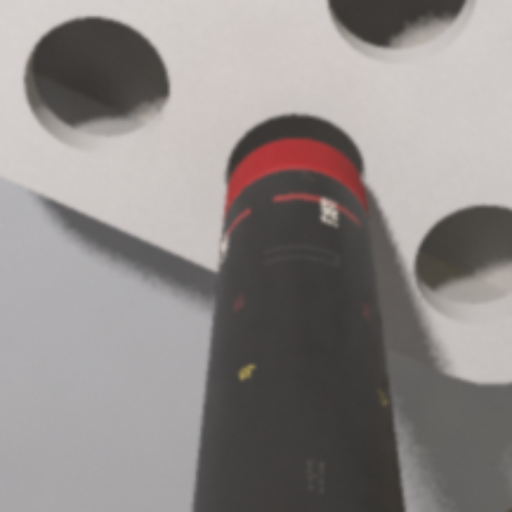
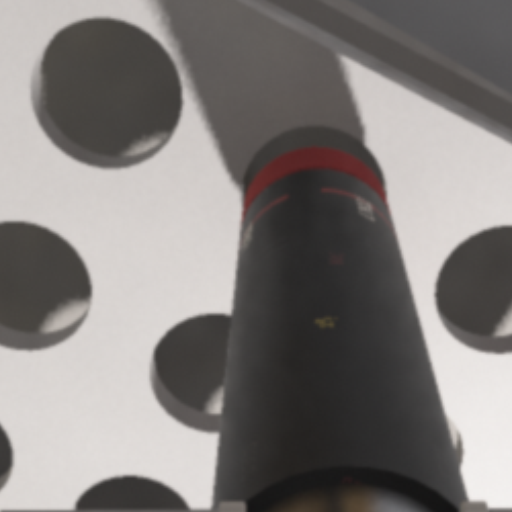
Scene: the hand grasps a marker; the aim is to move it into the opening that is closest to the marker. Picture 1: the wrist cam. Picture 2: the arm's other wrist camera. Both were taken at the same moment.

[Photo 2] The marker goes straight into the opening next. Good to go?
Yes. It's lined up and straight, so push it straight in.
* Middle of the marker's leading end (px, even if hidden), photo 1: (296, 200)
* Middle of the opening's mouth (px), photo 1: (295, 179)
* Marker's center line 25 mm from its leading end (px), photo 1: (296, 296)
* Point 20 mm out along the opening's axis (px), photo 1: (296, 248)
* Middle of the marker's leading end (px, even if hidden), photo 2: (315, 216)
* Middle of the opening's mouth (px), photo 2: (313, 197)
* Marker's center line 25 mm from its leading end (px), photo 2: (321, 294)
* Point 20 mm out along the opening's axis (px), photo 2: (318, 251)
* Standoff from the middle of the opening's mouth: 7 mm
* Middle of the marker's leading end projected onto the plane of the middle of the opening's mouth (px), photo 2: (313, 198)
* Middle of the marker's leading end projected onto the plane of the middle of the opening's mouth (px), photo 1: (295, 177)
